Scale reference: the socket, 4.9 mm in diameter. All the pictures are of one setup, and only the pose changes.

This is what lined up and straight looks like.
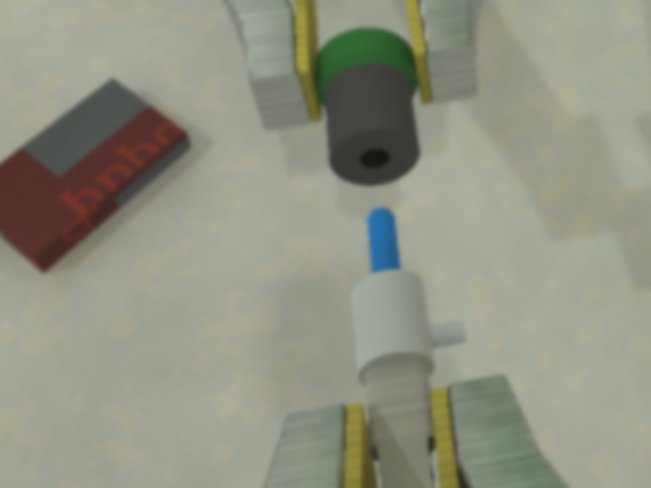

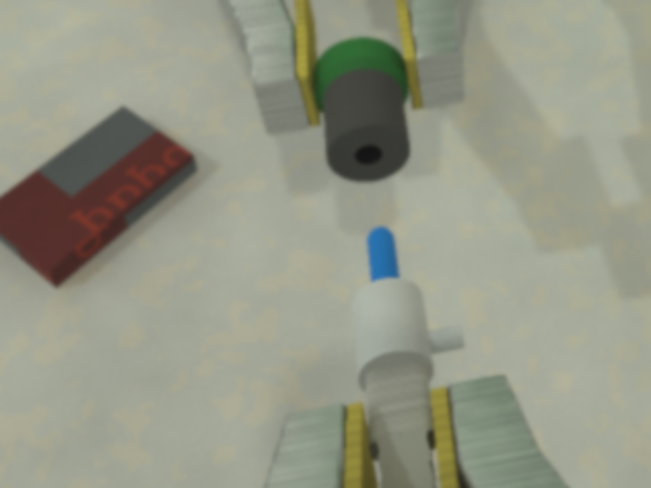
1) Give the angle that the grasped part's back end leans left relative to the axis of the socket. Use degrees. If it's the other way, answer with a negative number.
0
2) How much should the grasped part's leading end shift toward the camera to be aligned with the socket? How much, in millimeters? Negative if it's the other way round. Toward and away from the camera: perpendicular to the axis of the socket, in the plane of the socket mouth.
-3.9
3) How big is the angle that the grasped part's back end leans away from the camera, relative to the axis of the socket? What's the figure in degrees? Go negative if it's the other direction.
-4
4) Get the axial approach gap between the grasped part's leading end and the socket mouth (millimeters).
21.5 mm

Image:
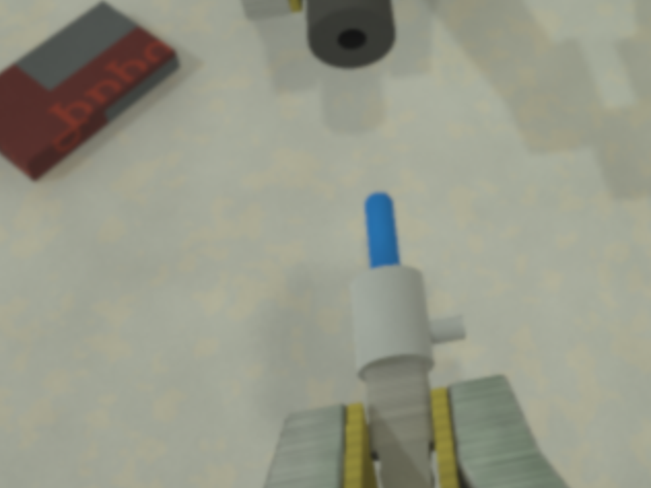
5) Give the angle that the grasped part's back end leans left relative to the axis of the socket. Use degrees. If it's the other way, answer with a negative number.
0
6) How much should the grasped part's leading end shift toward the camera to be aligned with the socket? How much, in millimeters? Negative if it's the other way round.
5.5
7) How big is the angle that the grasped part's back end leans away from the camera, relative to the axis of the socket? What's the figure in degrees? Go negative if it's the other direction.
8
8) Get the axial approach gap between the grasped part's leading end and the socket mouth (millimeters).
30.1 mm

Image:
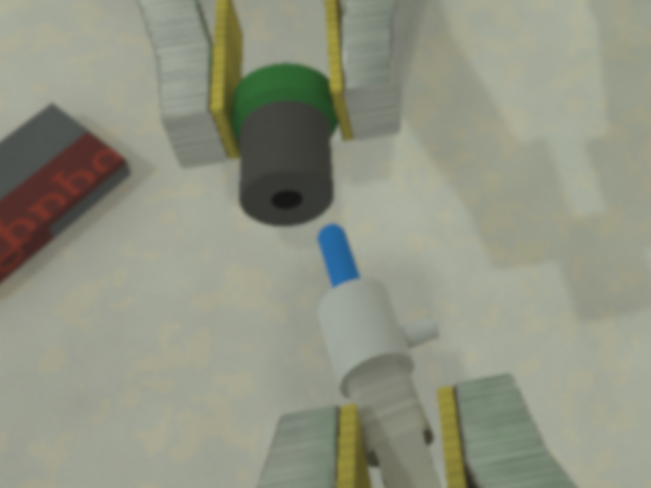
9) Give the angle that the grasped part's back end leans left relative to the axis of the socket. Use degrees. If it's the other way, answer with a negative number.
-11
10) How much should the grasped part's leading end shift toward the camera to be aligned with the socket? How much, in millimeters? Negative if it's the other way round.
-0.7
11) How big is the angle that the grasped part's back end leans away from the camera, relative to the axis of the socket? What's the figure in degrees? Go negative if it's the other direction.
-4
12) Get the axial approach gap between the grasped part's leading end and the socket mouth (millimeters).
7.3 mm

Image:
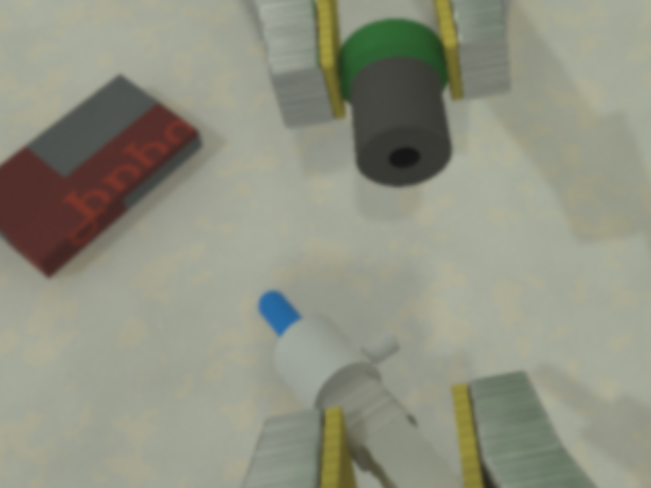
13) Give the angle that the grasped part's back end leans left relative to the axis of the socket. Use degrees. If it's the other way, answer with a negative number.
-25
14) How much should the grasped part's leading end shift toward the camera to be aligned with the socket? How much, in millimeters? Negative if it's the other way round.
21.6
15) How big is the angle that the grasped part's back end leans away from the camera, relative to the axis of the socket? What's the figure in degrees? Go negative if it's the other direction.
-22
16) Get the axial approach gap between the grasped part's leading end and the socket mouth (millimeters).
9.0 mm

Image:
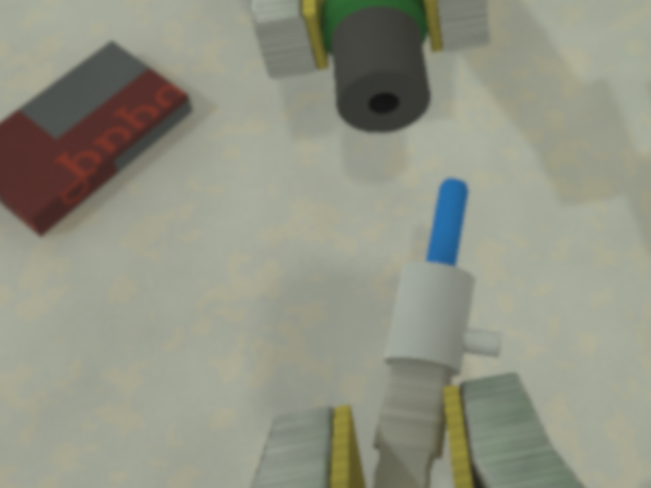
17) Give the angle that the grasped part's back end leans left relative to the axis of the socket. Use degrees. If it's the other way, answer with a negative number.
18
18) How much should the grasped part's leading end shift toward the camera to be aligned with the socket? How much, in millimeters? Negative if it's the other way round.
1.8
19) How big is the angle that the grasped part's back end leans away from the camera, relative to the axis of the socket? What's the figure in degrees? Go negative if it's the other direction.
17
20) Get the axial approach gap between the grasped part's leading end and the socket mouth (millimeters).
16.5 mm
